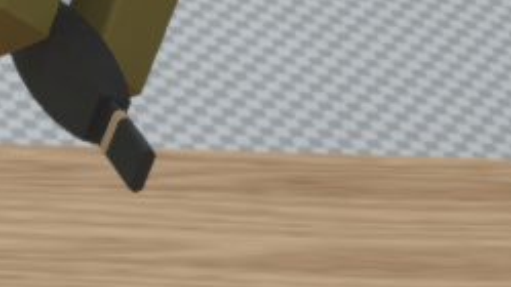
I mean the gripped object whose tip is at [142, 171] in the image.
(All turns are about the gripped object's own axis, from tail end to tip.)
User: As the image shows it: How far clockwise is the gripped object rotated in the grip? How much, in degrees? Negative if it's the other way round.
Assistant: -15
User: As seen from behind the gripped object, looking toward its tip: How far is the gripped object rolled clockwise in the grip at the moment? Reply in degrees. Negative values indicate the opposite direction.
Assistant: +15
